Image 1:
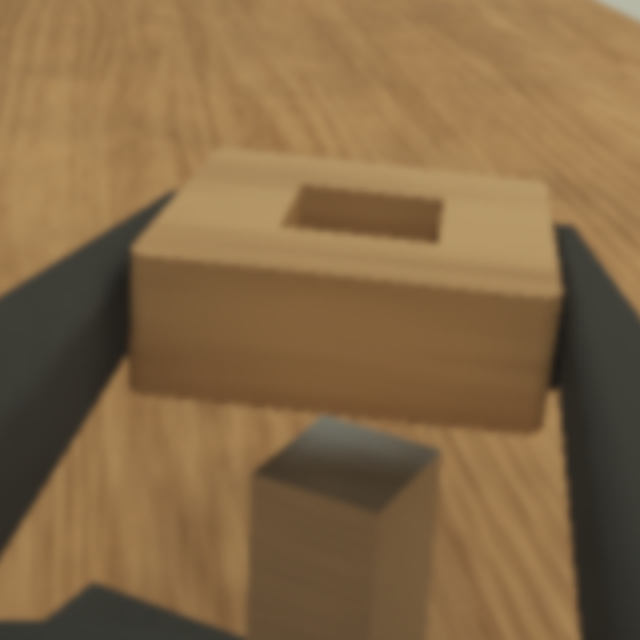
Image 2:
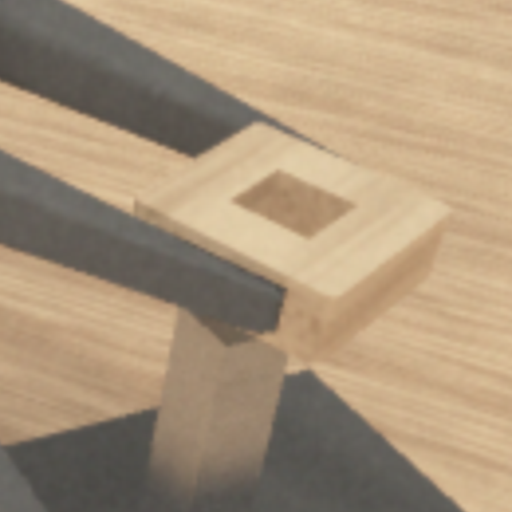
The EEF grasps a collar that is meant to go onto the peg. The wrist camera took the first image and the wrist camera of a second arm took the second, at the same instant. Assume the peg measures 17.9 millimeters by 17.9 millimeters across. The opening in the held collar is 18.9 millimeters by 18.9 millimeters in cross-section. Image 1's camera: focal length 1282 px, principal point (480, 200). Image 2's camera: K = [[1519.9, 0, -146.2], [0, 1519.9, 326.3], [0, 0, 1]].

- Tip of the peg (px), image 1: (349, 460)
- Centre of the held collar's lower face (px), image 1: (355, 335)
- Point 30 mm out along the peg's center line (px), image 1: (363, 240)
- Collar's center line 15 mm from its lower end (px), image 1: (365, 225)
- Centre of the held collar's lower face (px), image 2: (276, 270)
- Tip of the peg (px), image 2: (236, 316)
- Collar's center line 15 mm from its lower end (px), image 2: (291, 209)
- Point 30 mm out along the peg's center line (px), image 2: (262, 196)
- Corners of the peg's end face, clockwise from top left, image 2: (179, 302), (247, 286), (295, 330), (225, 347)
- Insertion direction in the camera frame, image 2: [-0.03, 0.82, 0.57]
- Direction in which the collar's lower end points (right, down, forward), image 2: [-0.04, 0.80, 0.60]
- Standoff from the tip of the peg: 1.46 cm
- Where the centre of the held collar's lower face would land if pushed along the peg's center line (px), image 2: (263, 327)
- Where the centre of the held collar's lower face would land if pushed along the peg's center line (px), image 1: (349, 436)

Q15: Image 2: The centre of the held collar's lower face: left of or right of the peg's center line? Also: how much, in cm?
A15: Right, 0.59 cm

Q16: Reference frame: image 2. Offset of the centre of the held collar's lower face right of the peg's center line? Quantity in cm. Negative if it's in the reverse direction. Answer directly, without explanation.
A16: +0.59

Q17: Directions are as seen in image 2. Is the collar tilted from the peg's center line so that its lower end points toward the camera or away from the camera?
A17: Away

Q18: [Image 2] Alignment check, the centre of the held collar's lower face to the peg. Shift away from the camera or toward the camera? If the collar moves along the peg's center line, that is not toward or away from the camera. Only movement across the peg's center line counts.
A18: Away

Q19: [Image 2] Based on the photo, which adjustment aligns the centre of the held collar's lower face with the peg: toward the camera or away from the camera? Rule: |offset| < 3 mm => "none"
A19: none

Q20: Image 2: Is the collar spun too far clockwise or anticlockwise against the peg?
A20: anticlockwise

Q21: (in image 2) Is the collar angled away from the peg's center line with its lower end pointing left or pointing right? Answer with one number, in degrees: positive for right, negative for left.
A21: -1.0

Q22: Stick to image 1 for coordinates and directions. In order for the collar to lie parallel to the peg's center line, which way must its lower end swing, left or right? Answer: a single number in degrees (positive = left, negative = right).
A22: -1.4
